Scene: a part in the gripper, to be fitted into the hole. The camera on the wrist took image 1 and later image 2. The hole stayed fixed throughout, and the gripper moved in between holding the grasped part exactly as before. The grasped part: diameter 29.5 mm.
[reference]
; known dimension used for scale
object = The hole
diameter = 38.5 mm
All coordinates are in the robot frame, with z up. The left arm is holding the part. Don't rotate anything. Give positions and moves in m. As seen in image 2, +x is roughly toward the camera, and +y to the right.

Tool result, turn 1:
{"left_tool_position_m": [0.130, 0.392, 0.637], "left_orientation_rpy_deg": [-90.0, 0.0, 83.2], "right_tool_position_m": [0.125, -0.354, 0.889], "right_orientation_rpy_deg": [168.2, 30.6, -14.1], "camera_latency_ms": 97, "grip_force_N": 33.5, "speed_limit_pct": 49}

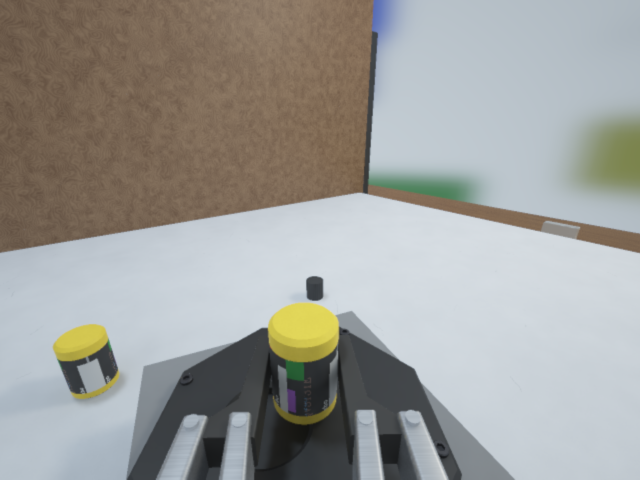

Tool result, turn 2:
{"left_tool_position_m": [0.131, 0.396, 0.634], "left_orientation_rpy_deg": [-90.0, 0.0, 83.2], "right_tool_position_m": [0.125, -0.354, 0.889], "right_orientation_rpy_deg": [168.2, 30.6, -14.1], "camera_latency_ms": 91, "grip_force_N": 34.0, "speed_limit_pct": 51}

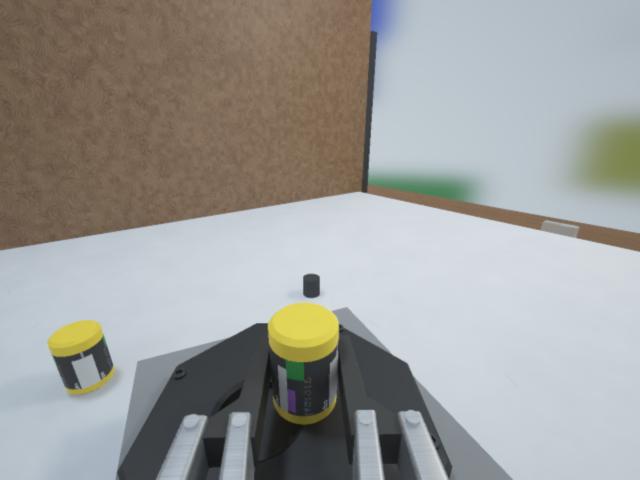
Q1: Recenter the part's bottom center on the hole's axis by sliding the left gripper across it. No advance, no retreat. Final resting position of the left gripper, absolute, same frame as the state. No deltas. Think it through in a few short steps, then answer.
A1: Now at [0.131, 0.396, 0.634]
Move by [0.005, -0.021, 0.000]
x: 0.131 + 0.005 = 0.136
y: 0.396 - 0.021 = 0.375
z: 0.634 + 0.000 = 0.634
So: [0.136, 0.375, 0.634]
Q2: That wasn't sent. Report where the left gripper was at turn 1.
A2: [0.130, 0.392, 0.637]
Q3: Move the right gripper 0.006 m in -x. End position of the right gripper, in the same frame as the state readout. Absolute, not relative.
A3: [0.119, -0.354, 0.889]
